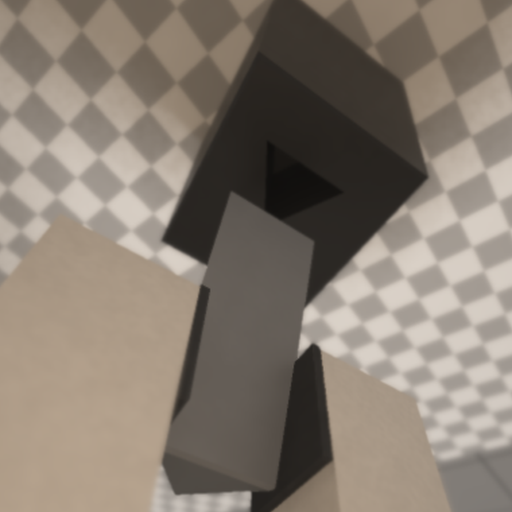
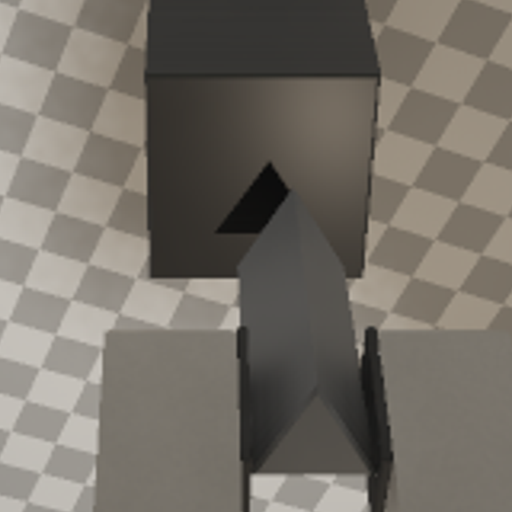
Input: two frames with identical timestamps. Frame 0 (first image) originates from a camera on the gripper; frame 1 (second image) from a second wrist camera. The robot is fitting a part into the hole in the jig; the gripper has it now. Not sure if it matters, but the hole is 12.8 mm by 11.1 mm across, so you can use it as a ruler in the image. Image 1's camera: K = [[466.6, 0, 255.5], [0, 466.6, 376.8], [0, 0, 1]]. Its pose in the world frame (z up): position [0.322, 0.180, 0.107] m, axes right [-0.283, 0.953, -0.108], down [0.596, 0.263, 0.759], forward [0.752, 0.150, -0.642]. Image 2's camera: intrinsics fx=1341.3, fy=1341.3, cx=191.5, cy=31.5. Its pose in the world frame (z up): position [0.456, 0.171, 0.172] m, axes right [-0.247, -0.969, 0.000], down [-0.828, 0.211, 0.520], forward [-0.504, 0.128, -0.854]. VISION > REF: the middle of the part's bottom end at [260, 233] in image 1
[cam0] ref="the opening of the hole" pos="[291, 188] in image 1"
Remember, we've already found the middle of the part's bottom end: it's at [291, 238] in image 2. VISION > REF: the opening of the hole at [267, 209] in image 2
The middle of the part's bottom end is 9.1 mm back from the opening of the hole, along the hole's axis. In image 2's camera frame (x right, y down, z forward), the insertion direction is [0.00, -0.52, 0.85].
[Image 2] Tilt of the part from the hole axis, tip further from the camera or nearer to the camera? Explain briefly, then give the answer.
Tip at [291, 238]
30 mm back along its center line: [311, 416]
If it were straight, that would be at [311, 444]
The difference has a component of 26.0 px nearer to the camera
At about 7.4 px/mm, that's 26.0 / 7.4 = 3.5 mm
Its back end leans asin(3.5 / 30) = 7° that way, so its tip points further from the camera
=> Further

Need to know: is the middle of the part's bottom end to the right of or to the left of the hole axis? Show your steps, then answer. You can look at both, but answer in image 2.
Tip at [291, 238], hole at [267, 209]
Gap along the axis ≈ 9.1 mm
Pushed straight in, it lands at [286, 189]
Its miss has a component of 20.6 px to the right
Scale that way ≈ 8.31 px/mm
Offset = 20.6 / 8.31 = 2.5 mm
=> Right

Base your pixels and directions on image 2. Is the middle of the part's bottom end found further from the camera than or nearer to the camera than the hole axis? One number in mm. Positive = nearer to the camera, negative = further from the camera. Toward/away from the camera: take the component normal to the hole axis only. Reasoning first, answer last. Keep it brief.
Image 2: tip at [291, 238], hole at [267, 209]
Image 1: tip at [260, 233], hole at [291, 188]
Let g be the gap along the axis, d the offset away from image 2's camera, and s the offset to the right in image 2
s ≈ 2.5 mm
In image 2 it looks 3.5 mm out along the axis: 0.63 g + 0.78 d - 0.01 s = 3.5
In image 1 it looks 5.8 mm out along the axis: 0.47 g - 0.82 d - 0.33 s = 5.8
Solving: g = 9.1 mm, d = -2.8 mm
=> 2.8
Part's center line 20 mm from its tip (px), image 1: [231, 354]
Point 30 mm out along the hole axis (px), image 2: [281, 395]
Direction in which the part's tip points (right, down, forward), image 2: [0.01, -0.42, 0.91]
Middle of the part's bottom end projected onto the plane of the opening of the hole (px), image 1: [266, 197]

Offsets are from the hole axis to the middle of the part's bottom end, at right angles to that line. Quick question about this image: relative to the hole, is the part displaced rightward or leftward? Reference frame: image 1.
It's displaced leftward.
